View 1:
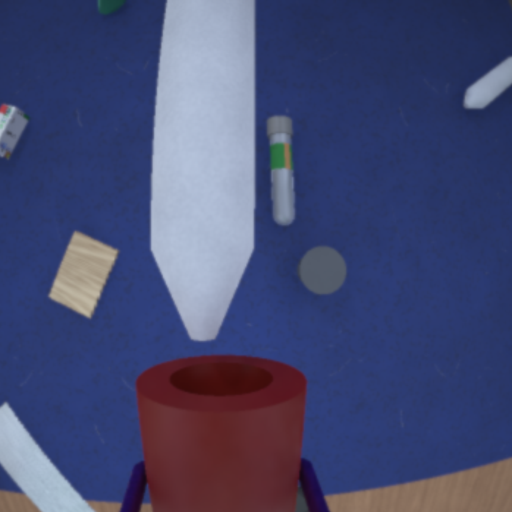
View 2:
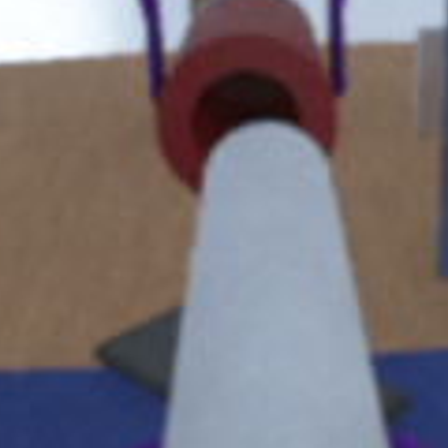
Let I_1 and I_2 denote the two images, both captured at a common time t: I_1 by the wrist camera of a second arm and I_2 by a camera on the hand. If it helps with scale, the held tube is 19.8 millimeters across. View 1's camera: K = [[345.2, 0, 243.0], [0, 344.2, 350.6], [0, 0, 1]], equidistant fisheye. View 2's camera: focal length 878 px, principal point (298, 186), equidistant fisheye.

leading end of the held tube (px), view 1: (203, 337)
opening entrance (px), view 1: (221, 376)
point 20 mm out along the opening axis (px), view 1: (220, 275)
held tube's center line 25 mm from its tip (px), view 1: (202, 212)
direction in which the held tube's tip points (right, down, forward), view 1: [-0.01, 0.97, 0.25]
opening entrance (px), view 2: (246, 124)
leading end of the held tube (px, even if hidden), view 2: (266, 147)
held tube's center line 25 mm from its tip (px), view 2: (267, 200)
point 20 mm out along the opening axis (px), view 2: (244, 160)
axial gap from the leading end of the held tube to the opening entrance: 7.6 mm
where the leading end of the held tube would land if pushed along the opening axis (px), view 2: (266, 134)
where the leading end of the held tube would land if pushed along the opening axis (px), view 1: (203, 373)

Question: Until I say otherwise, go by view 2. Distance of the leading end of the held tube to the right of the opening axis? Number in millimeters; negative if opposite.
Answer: 3.7

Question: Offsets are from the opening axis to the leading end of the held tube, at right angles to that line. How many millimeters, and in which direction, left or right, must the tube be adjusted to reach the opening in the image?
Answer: 3.7 mm, left

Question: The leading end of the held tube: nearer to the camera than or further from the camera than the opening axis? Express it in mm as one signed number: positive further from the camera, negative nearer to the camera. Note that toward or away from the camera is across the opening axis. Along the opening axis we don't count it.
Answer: 1.9

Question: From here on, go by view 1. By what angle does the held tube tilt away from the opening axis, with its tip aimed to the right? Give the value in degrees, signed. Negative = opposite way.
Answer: 0

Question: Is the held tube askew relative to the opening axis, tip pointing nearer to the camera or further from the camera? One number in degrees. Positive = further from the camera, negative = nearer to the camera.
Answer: 0
